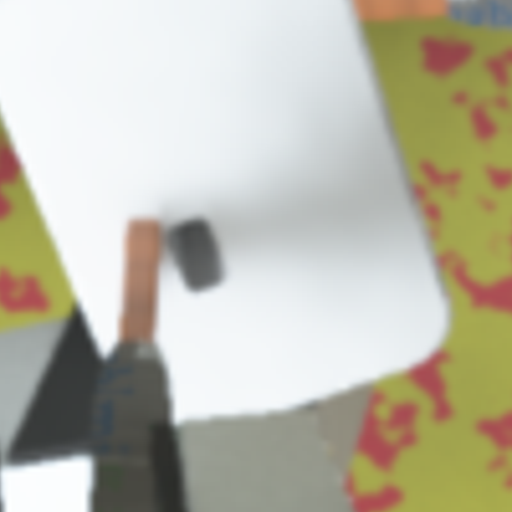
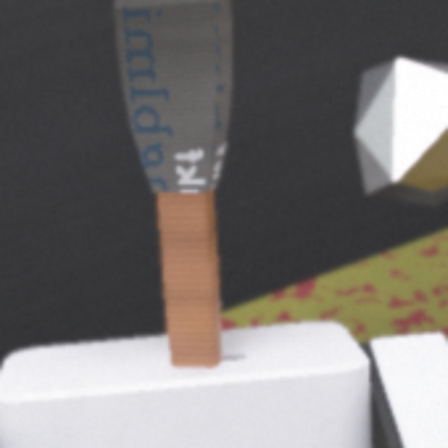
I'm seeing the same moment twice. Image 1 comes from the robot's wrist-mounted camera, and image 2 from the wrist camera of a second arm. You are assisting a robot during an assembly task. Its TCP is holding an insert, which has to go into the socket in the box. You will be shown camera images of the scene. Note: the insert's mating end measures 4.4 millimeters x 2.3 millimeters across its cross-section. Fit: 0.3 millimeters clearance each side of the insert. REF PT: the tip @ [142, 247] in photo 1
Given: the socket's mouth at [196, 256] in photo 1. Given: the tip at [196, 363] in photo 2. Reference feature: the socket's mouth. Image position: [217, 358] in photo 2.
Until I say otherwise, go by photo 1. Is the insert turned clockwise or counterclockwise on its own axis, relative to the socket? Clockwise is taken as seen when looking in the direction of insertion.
clockwise
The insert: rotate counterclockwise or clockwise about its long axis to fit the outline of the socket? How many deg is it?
counterclockwise, 21°
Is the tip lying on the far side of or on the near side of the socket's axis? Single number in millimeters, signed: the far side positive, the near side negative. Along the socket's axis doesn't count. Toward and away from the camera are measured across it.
-1.4
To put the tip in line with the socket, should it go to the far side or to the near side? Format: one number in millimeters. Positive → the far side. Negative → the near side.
1.4
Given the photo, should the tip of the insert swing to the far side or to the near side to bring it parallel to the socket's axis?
far side
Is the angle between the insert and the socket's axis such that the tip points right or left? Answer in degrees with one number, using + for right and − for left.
5
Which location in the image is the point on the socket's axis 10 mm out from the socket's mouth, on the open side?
[210, 331]
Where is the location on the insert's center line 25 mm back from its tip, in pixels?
[131, 470]
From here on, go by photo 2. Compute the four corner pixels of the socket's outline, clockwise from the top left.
[189, 358], [244, 353], [246, 359], [189, 364]
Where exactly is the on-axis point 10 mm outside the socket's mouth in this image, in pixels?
[208, 246]
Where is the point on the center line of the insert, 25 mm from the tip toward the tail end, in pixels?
[176, 66]
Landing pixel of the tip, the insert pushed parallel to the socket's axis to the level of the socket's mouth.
[196, 367]
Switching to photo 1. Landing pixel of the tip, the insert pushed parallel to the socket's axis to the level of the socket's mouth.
[141, 245]
